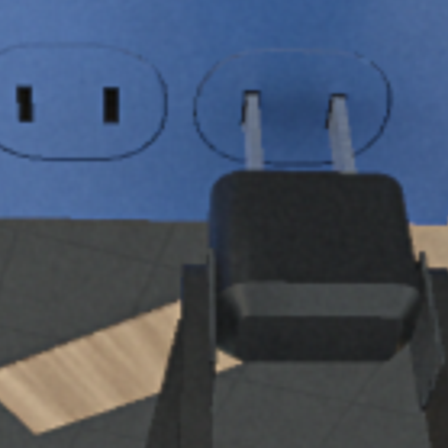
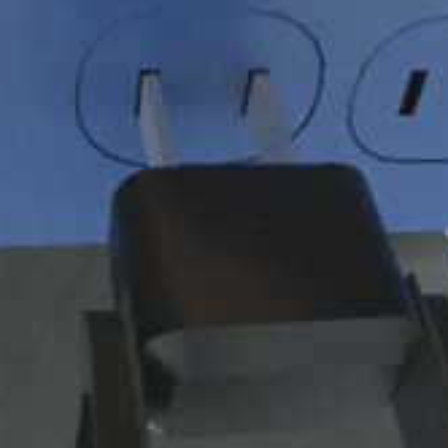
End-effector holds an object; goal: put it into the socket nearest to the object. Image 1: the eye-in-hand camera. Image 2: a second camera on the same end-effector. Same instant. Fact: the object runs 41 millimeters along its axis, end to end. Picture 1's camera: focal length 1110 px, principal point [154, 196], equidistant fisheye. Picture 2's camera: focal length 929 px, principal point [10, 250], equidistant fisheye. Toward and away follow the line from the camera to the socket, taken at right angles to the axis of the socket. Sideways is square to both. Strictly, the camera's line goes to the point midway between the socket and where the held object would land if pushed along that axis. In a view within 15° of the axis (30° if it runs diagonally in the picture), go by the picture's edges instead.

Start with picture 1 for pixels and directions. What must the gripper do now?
It's lined up and straight, so guide it straight in.
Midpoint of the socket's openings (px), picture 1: [293, 109]
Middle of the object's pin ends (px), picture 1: [293, 110]
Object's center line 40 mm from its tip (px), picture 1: [317, 332]
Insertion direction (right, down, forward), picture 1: [0.01, -0.73, 0.68]
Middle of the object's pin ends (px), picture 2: [201, 94]
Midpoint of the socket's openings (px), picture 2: [201, 93]
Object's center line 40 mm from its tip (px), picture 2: [280, 391]
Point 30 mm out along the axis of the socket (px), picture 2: [258, 299]
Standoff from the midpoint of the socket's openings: 0 mm
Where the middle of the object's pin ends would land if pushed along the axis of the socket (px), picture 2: [201, 93]
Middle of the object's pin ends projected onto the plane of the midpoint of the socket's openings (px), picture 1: [293, 109]
